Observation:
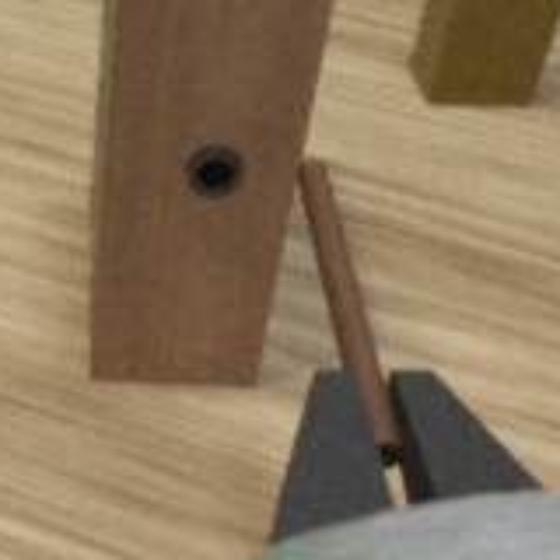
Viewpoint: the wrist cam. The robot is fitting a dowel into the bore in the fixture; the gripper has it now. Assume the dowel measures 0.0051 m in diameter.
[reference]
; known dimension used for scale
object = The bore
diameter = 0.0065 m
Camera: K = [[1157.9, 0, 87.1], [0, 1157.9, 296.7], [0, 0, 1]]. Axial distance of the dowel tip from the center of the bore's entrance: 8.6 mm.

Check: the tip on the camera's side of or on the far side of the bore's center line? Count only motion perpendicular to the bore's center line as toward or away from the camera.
Camera's side
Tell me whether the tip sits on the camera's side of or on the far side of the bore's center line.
Camera's side
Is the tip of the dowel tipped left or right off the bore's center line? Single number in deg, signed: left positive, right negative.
0
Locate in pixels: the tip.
(311, 172)
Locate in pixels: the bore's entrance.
(215, 176)
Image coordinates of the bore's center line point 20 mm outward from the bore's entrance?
(225, 246)
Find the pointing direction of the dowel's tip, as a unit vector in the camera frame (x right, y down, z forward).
[0.00, -0.65, 0.76]
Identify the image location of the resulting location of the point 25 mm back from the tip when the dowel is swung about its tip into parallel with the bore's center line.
(335, 267)
